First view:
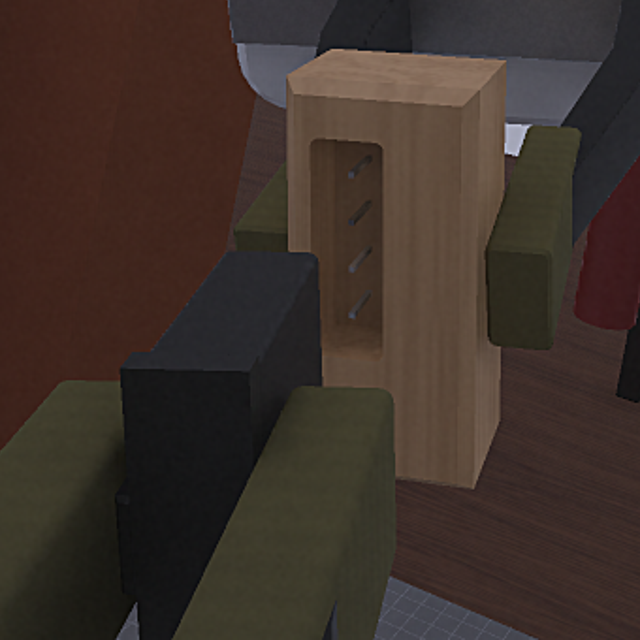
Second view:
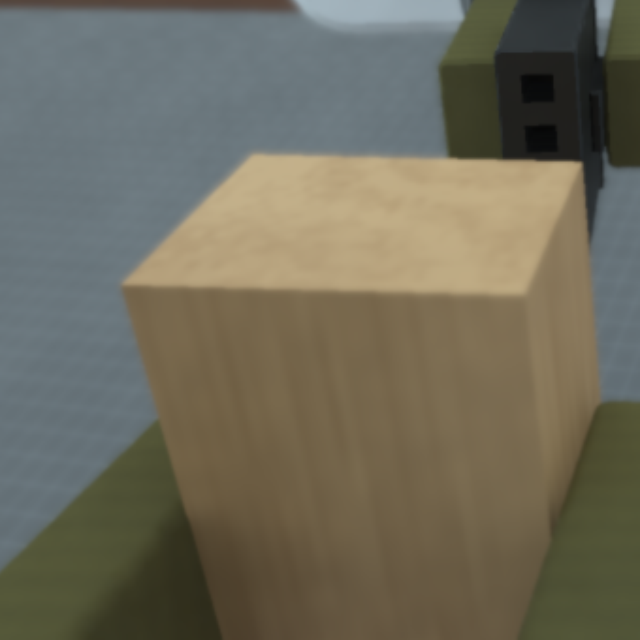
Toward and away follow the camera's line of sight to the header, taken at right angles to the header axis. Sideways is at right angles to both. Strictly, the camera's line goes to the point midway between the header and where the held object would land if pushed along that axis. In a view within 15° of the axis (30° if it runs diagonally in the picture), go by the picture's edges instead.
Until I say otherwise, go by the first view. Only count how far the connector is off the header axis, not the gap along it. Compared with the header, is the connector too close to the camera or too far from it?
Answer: Too close
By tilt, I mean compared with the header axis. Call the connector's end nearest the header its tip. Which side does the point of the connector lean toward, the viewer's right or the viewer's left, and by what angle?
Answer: The viewer's left, 8°
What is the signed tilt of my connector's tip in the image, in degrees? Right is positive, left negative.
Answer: -8°
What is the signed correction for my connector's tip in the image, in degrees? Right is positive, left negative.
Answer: 8°
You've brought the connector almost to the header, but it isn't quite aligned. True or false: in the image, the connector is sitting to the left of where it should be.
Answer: False
